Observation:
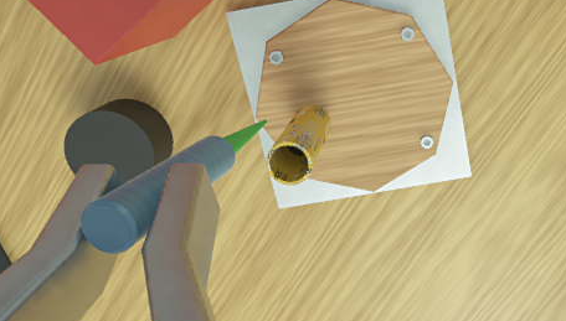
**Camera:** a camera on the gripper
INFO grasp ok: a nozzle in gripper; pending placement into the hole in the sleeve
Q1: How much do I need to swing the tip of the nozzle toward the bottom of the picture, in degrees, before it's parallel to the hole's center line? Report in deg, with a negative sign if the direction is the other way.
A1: -3

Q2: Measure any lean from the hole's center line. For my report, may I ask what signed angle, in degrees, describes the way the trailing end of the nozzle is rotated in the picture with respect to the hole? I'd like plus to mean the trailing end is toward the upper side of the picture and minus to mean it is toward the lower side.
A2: +3°

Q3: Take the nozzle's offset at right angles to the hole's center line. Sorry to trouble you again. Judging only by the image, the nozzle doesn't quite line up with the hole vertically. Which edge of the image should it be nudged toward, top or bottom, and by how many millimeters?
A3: Bottom, 18.3 mm

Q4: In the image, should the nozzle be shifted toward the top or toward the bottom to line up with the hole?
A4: Toward the bottom

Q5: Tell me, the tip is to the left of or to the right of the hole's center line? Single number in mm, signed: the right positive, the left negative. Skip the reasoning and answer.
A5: -7.1

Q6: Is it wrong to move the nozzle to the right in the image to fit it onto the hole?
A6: No

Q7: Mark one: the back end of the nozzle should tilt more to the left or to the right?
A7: right

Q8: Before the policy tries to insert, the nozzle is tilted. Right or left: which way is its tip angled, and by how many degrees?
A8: Right, 5 degrees
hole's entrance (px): (289, 163)
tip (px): (265, 121)
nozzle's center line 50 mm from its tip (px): (212, 157)
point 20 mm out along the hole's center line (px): (278, 181)
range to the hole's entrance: 24.6 cm
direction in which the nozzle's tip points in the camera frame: [0.07, -0.28, 0.96]
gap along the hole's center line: 3.6 mm
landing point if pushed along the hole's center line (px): (267, 119)
